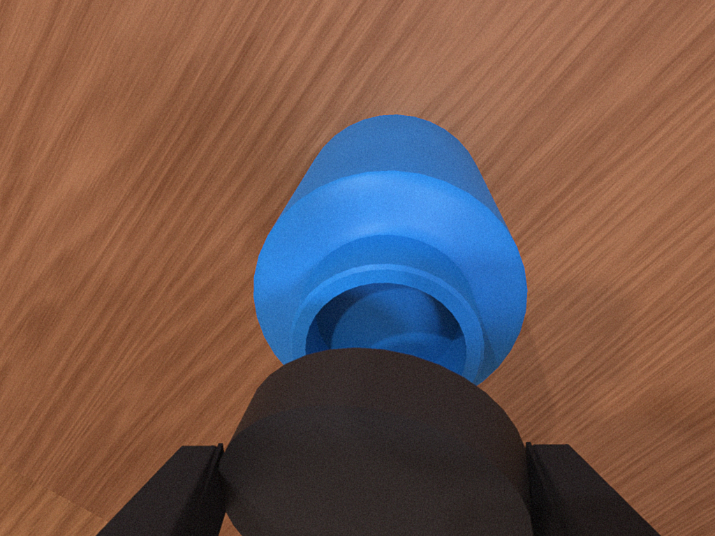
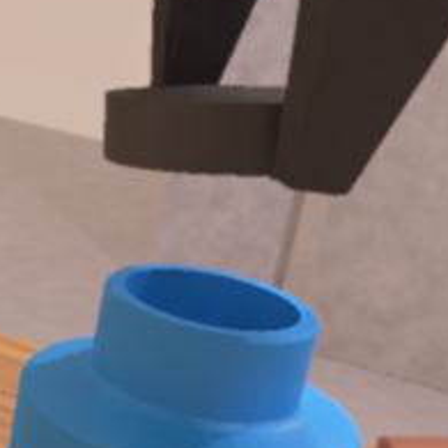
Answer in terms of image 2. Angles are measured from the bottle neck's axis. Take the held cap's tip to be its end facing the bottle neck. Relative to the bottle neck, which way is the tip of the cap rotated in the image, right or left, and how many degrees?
Right, 9 degrees
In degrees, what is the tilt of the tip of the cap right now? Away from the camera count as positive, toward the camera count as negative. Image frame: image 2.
-4°
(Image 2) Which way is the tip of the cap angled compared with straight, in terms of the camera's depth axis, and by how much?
Toward the camera, 4°
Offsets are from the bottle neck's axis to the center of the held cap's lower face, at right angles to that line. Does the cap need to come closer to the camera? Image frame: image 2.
No.
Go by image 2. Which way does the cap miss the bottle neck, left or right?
left
